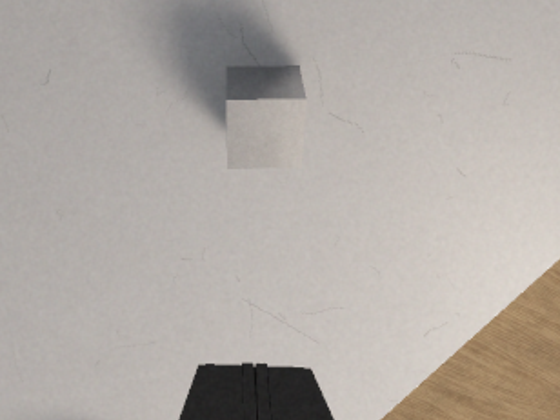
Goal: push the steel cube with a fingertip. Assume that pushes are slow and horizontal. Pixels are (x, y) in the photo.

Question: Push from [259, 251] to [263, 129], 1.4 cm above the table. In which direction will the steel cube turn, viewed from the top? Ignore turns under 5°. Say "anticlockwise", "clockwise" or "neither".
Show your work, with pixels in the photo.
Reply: In the photo, it goes mostly up.
The center of mass is at [263, 117].
The push's line passes through the center of mass.
Pushing up, through the center of mass, slides it with almost no turn.
Answer: neither
